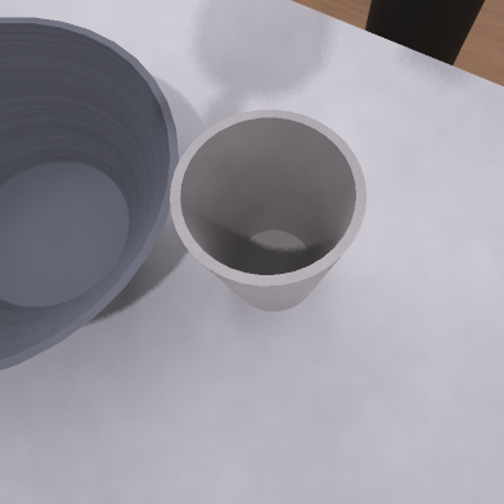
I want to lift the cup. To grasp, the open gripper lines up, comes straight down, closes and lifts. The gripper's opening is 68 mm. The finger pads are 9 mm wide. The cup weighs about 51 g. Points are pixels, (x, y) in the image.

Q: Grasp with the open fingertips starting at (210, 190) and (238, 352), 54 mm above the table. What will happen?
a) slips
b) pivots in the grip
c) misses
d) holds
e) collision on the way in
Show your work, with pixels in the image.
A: Way in: a finger hits the cup at (202, 146).
Answer: e
